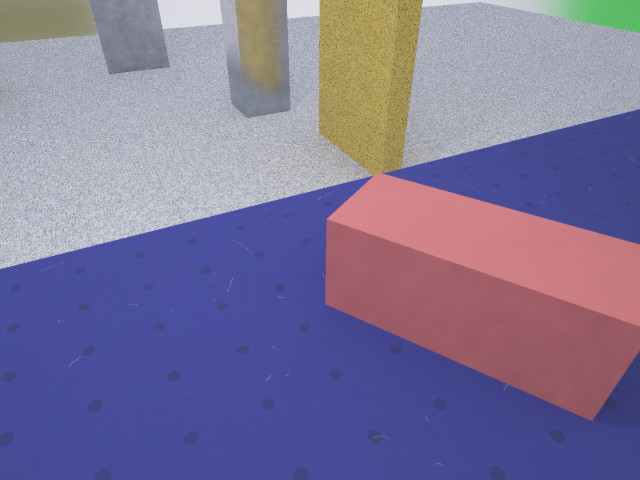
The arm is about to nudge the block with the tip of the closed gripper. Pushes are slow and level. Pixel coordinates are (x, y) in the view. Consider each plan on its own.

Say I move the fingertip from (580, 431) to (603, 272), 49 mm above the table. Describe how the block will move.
It slides, and turns counterclockwise by about 35° (seen from above).

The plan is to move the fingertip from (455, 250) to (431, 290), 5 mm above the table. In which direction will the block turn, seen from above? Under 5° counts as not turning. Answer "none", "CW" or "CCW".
CCW

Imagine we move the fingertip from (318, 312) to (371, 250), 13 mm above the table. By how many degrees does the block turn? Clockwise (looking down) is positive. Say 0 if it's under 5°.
30

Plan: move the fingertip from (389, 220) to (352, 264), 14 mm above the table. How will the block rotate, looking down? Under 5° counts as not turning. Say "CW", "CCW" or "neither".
CCW

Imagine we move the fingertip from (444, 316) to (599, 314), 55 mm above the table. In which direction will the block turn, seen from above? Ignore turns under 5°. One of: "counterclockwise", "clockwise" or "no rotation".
counterclockwise

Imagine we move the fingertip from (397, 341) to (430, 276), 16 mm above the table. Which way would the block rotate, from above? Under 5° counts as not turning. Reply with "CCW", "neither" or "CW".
CW

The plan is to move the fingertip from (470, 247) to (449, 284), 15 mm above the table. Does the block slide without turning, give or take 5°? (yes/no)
no

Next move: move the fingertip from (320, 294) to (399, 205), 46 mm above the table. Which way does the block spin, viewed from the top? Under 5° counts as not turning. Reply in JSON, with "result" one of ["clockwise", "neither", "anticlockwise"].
{"result": "clockwise"}

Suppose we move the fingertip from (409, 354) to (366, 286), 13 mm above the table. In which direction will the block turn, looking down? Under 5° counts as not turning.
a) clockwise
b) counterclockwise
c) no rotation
a

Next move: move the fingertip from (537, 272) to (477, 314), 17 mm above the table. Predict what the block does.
It slides, and turns clockwise by about 25° (seen from above).
